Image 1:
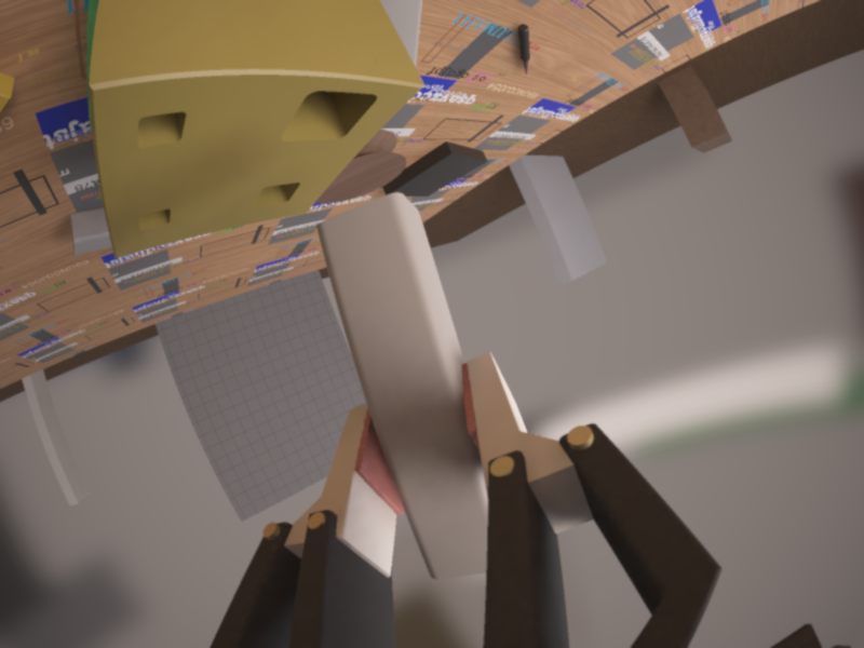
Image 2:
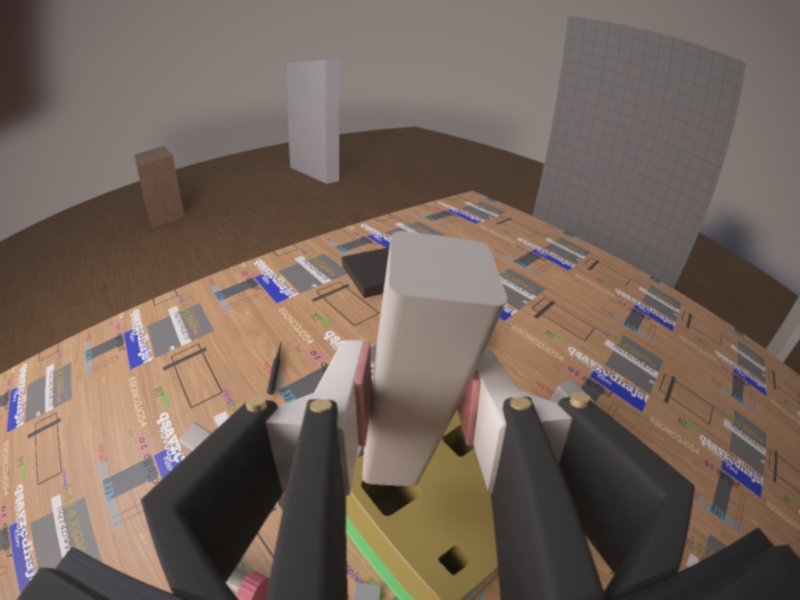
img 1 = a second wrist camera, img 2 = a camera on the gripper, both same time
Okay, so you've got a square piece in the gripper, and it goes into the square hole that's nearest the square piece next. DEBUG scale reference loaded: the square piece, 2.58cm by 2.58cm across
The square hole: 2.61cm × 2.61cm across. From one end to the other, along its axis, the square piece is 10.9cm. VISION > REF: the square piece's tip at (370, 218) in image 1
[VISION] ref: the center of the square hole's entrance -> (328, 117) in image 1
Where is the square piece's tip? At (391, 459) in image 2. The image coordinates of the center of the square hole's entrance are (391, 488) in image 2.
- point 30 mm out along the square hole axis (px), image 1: (358, 195)
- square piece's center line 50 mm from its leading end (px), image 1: (419, 383)
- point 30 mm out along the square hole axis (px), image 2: (393, 465)
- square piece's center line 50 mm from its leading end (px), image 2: (407, 403)
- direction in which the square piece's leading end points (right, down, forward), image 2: [-0.13, 0.75, 0.65]
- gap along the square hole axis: 38.4 mm
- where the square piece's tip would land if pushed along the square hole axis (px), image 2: (388, 489)
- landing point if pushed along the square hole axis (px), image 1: (330, 115)
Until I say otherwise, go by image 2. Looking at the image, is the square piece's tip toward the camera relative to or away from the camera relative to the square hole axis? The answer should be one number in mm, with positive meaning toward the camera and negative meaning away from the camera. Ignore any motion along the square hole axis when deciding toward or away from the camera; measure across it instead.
0.8
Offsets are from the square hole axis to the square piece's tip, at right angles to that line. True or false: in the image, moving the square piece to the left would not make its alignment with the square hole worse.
False
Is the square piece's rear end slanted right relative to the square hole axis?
yes
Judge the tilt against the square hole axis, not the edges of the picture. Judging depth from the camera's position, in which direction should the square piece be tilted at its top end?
Away from the camera's position
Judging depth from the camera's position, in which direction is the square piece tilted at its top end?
Toward the camera's position
